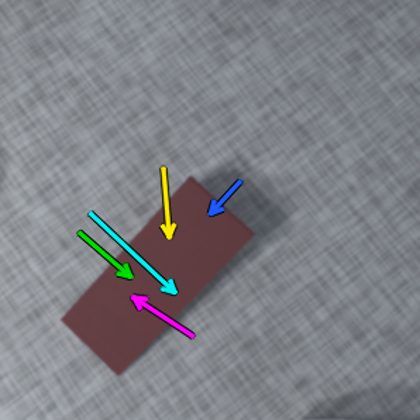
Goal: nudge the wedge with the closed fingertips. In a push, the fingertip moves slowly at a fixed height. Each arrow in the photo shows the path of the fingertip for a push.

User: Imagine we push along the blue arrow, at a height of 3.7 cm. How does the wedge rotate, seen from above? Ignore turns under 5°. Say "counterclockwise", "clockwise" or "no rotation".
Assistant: no rotation
